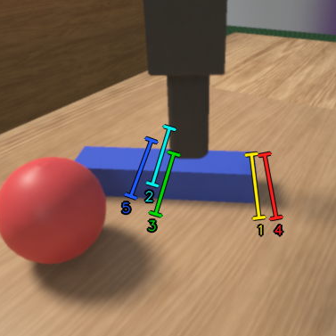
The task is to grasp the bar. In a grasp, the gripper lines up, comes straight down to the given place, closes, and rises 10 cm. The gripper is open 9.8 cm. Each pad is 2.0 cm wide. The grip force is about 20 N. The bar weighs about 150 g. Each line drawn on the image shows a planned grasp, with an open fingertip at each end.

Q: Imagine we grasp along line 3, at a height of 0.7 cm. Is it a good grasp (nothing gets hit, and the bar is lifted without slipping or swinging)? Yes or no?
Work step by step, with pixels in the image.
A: Open fingertips: [155, 214] and [173, 153]
Way in: clear.
The fingers overlap it by 2.2 cm from their tips.
Width at the pads: 3.8 cm
Once gripped, the pads press on it head-on.
Weight: about 150 g
Center of mass: [164, 173], 0.1 cm horizontally from the middle of where it's gripped
The pads can hold that.
Answer: Yes
